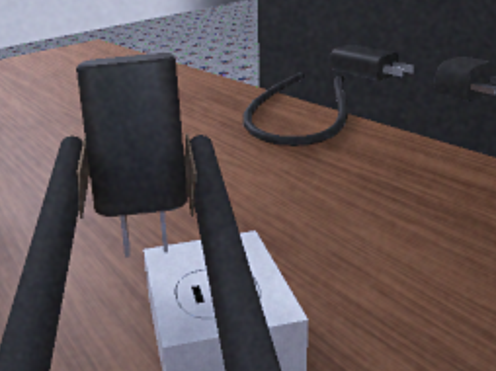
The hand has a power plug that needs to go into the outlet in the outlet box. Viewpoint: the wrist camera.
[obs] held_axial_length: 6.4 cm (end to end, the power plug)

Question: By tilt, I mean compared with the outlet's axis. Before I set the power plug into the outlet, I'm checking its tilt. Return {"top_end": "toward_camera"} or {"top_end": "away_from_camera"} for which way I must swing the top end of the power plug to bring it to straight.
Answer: {"top_end": "toward_camera"}

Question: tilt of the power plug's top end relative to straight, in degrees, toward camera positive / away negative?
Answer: -9°

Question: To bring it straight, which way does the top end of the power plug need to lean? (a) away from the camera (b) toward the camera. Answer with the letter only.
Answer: b

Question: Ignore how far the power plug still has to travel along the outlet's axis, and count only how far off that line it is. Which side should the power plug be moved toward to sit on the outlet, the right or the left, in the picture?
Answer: right

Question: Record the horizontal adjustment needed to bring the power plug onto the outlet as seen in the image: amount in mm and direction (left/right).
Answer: 21.8 mm right

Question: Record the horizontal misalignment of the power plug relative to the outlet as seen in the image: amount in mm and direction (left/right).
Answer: 21.8 mm left

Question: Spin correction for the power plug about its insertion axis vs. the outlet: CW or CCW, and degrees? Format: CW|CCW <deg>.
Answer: CCW 6

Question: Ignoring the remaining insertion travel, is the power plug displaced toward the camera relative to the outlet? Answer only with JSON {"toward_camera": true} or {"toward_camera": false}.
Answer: {"toward_camera": false}
